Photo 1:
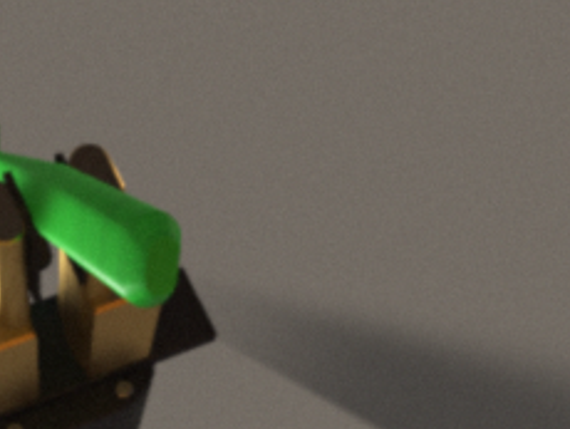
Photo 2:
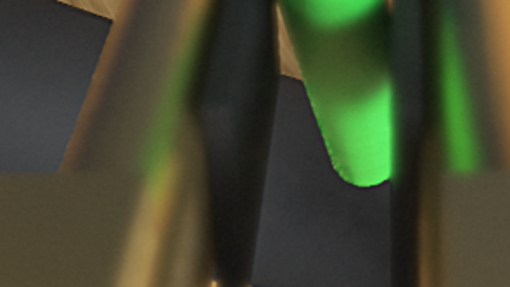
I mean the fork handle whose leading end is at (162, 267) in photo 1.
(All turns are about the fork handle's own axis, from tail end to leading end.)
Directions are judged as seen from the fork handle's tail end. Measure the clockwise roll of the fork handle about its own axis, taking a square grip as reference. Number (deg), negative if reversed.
-20
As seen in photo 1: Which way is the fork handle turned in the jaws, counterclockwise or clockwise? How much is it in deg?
20 degrees clockwise
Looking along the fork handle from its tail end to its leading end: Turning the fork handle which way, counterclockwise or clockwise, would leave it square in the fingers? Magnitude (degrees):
20 degrees clockwise
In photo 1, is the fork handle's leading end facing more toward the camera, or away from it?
toward
